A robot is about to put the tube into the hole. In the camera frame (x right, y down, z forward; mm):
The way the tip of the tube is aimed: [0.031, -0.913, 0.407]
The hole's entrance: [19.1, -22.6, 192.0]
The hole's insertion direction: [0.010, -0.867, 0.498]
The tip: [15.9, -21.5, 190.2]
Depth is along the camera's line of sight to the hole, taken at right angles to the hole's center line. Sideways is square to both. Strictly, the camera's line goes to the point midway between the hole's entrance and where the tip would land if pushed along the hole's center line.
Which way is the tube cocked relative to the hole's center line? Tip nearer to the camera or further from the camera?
Nearer
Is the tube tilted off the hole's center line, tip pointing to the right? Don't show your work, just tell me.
Yes
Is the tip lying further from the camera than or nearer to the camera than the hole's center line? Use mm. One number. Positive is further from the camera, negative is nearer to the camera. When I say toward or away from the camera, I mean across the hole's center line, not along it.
-1
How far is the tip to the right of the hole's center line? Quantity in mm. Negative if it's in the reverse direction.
-3
